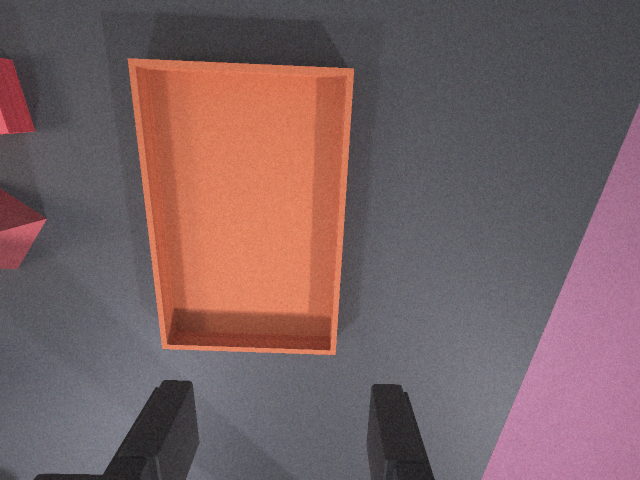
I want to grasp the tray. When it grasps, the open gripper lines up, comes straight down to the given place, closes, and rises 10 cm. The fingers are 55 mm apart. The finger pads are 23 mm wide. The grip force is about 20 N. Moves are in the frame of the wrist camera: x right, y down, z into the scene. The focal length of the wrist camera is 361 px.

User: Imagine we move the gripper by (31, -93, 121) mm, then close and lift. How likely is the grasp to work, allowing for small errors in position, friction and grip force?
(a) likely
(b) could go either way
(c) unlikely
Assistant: b
